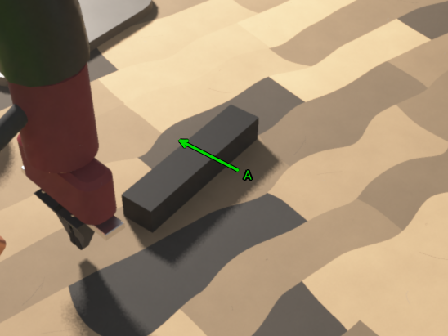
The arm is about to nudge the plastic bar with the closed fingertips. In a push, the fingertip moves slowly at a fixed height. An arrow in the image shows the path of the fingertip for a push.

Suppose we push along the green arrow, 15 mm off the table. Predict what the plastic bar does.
It slides, and turns counterclockwise by about 40° (seen from above).
